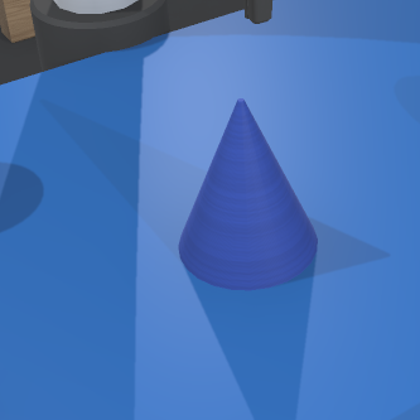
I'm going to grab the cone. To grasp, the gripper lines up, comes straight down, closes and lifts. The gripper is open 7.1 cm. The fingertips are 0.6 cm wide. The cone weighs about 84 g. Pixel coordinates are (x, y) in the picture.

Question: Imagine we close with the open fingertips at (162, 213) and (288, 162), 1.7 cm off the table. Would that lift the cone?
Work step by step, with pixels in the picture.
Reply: Way in: clear.
The fingers overlap it by 1.5 cm from their tips.
They only catch its edge, so the first finger pushes it aside.
Answer: No.
